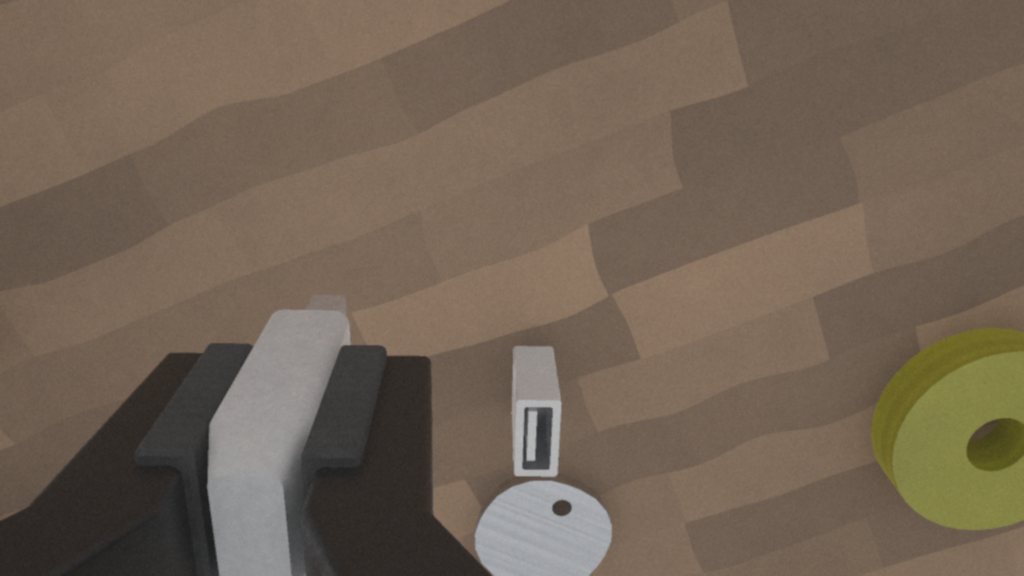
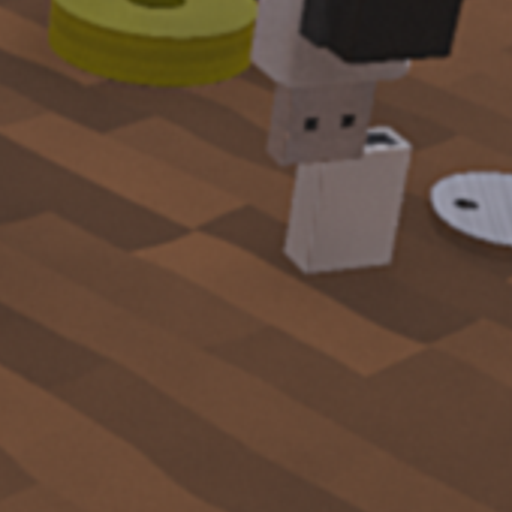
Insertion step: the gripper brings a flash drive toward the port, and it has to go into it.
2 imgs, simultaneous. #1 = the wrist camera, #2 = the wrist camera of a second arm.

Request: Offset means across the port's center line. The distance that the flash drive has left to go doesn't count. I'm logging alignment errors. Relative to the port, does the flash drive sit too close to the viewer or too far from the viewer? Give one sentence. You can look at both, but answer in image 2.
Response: It sits too close to the viewer.

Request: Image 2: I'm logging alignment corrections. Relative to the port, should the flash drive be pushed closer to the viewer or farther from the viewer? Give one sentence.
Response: It should be pushed farther from the viewer.

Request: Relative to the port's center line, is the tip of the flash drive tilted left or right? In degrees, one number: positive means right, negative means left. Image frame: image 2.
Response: 0
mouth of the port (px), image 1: [537, 439]
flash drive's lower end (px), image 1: [331, 334]
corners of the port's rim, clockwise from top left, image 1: [524, 406], [553, 407], [549, 470], [521, 469]
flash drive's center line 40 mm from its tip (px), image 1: [257, 520]
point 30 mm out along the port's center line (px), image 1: [548, 563]
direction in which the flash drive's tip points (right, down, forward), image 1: [-0.02, -0.39, 0.92]
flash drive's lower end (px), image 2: [314, 156]
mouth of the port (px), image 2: [357, 141]
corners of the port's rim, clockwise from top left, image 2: [313, 138], [385, 131], [401, 144], [328, 151]
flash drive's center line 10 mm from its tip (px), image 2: [326, 84]
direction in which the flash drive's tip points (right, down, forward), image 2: [-0.07, 0.87, 0.48]
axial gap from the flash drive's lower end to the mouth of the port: 13.7 mm
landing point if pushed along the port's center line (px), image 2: [299, 250]
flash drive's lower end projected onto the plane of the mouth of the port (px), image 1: [347, 294]

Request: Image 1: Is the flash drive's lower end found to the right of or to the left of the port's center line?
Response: left

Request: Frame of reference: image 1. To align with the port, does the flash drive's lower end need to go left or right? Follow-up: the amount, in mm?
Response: right, 32.4 mm
